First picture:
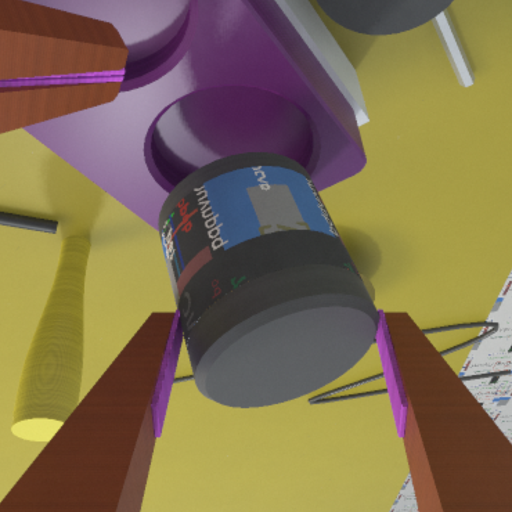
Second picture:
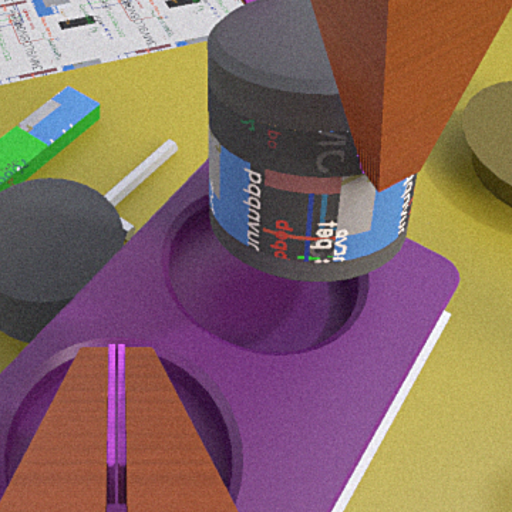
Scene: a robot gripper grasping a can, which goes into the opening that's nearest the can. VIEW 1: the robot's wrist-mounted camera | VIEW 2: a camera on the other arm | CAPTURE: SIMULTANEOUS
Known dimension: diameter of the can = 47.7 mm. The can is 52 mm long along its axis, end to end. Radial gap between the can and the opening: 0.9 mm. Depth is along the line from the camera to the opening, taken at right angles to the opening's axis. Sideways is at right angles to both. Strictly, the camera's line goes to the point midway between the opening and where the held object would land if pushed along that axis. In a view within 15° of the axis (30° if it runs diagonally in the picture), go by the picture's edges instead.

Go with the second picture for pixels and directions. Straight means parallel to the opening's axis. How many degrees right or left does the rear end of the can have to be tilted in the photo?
9° right.

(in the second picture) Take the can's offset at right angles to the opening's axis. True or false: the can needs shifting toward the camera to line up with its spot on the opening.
True

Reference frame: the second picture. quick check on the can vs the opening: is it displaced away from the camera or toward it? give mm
away from the camera, 6.3 mm

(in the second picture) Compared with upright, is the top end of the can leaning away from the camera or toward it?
away

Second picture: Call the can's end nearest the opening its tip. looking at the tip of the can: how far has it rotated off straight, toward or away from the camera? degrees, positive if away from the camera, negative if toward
-10°

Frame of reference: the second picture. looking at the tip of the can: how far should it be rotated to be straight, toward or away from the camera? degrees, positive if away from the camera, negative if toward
+10°

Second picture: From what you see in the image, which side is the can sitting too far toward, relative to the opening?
The right
